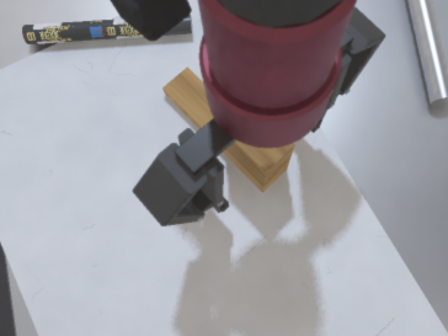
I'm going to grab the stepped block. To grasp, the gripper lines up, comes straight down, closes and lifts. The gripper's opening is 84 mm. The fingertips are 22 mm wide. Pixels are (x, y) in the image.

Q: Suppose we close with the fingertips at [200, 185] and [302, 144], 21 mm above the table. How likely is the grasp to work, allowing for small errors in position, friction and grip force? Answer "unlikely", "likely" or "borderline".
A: likely
